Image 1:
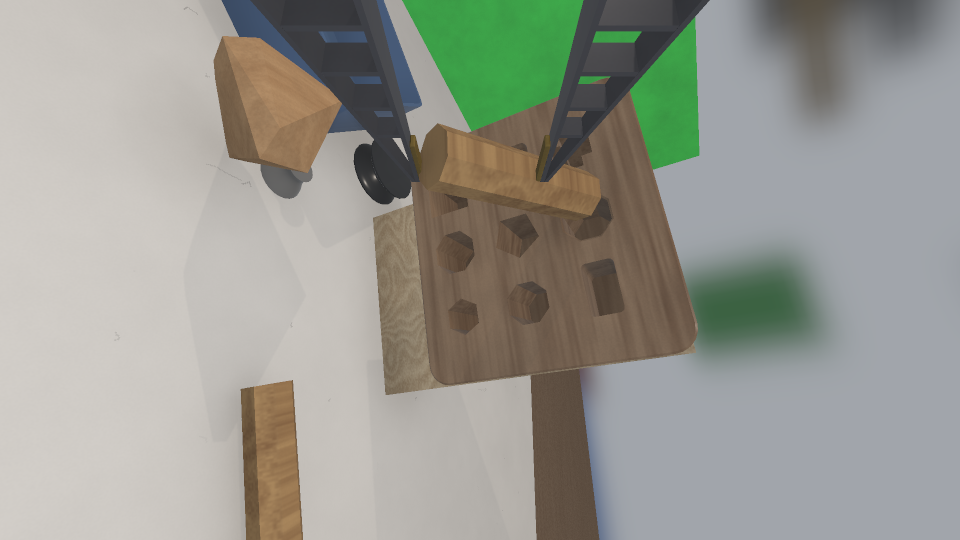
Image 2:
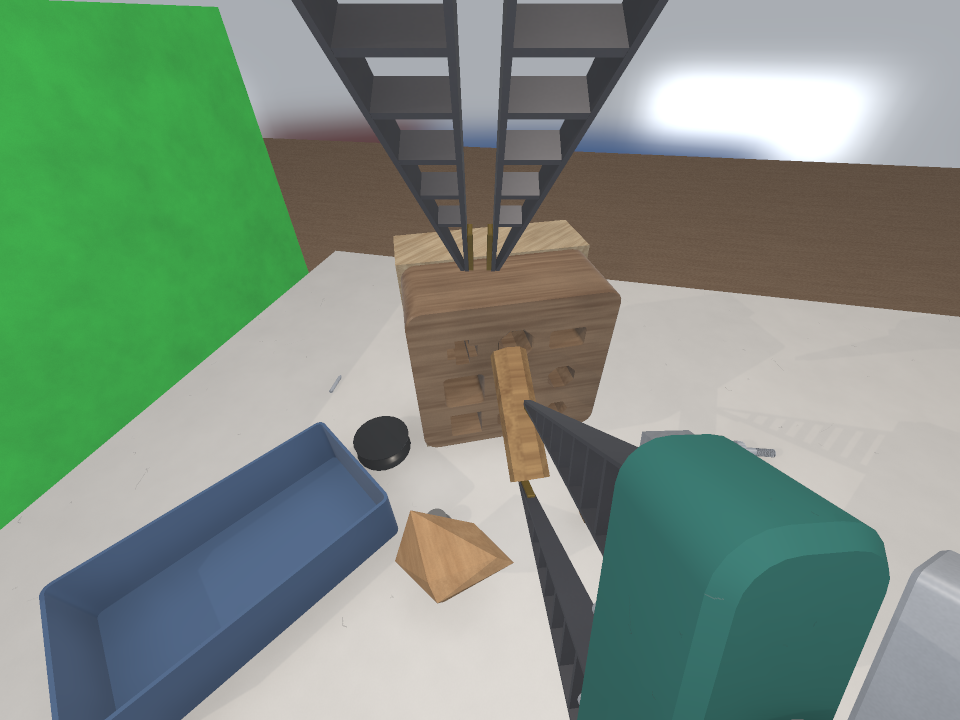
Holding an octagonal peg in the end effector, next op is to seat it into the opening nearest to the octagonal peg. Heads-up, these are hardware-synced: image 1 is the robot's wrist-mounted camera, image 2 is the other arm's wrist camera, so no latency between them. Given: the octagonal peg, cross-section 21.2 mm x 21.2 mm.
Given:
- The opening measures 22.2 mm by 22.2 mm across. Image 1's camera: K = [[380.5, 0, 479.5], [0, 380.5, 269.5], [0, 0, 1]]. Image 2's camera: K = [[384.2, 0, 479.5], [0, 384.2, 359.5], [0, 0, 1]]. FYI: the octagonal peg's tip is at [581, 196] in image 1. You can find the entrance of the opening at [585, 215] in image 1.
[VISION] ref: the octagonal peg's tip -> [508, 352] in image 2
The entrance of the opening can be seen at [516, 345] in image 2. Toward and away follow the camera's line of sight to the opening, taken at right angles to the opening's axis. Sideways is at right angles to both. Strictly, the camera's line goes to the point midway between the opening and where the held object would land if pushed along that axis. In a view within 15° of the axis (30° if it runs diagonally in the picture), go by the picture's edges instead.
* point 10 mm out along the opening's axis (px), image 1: [581, 208]
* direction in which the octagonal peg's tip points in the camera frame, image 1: [0.82, 0.07, 0.56]
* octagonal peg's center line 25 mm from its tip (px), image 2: [514, 391]
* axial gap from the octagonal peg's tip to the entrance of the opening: 6.9 mm
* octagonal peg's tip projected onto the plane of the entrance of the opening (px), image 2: [505, 346]
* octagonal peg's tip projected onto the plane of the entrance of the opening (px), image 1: [583, 201]
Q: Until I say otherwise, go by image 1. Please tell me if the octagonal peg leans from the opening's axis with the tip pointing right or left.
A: right
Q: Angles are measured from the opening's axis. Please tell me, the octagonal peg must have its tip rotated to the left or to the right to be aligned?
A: To the left.
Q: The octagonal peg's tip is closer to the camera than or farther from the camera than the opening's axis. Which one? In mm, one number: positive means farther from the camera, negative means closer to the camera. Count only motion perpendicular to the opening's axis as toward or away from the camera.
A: 6.9
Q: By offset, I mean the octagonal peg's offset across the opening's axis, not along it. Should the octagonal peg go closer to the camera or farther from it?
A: Closer
